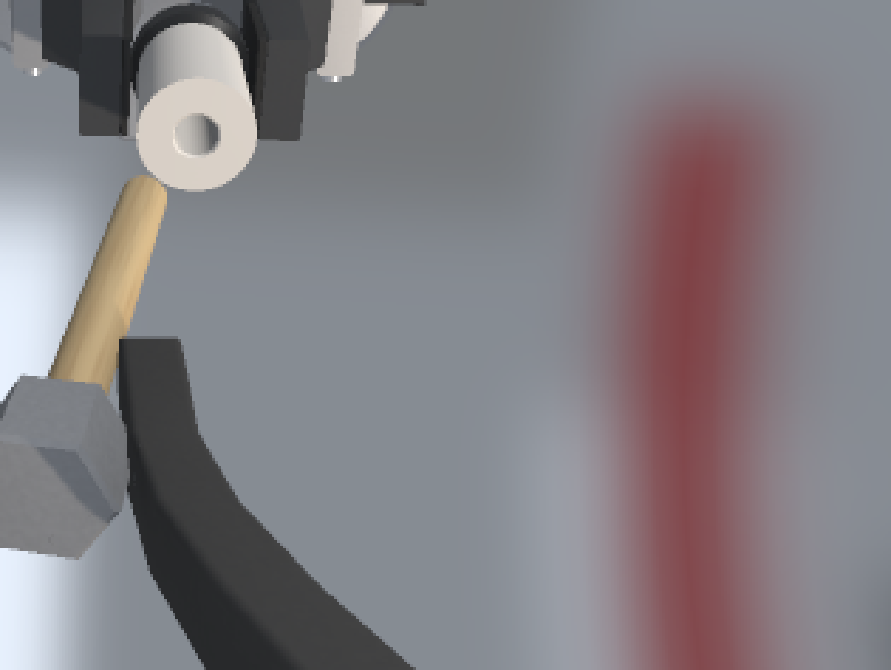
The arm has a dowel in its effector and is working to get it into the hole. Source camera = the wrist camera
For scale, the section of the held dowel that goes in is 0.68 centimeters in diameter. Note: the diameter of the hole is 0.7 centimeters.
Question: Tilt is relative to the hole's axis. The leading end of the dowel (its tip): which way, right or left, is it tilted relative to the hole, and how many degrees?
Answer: Right, 8°
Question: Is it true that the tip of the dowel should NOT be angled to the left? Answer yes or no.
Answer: no
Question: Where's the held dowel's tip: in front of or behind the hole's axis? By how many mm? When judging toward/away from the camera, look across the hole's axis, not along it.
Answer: behind, 0.7 mm
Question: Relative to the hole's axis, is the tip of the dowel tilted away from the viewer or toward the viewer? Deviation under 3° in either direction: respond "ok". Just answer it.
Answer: ok
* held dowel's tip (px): (144, 196)
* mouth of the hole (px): (196, 135)
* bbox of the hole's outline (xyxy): [174, 115, 218, 156]
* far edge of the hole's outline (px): (197, 156)
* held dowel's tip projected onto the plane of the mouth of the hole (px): (144, 143)
